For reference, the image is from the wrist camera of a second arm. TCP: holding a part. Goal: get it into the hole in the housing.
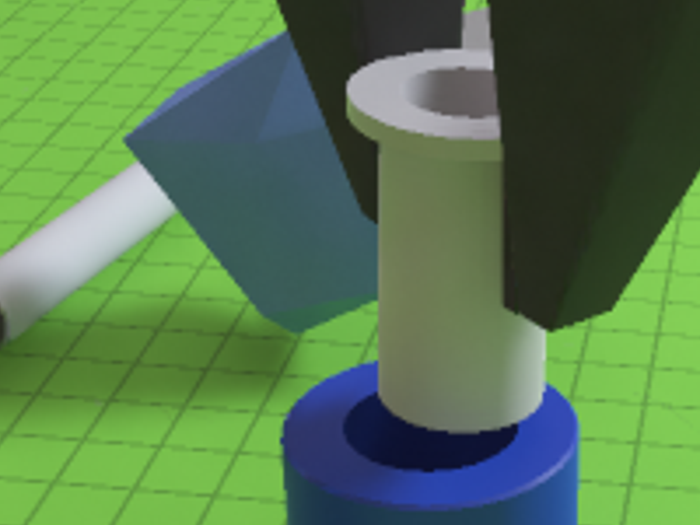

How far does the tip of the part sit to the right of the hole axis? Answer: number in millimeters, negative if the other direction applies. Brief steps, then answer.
Bottom at (461, 389), hole at (431, 424)
Gap along the axis ≈ 2.9 mm
Pushed straight in, it lands at (461, 414)
Its miss has a component of 30.2 px to the right
Scale that way ≈ 10.32 px/mm
Offset = 30.2 / 10.32 = 2.9 mm
So: 2.9
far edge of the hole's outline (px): (431, 380)
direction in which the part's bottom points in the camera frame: [-0.08, 0.86, 0.50]
